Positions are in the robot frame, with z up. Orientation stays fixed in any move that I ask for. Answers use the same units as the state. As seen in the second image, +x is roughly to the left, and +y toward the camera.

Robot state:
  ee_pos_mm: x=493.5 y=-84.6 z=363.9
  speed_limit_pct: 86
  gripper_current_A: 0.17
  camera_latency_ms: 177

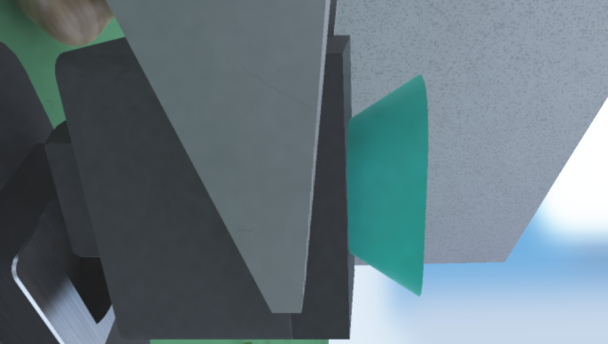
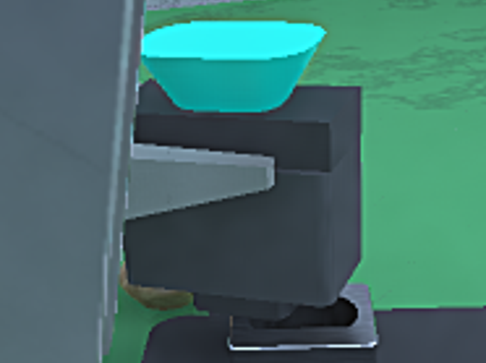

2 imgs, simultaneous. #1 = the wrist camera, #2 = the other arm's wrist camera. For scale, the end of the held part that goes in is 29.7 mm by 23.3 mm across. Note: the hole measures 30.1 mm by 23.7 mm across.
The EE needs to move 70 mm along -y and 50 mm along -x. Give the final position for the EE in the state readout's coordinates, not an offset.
x=443.5 y=-154.6 z=363.9
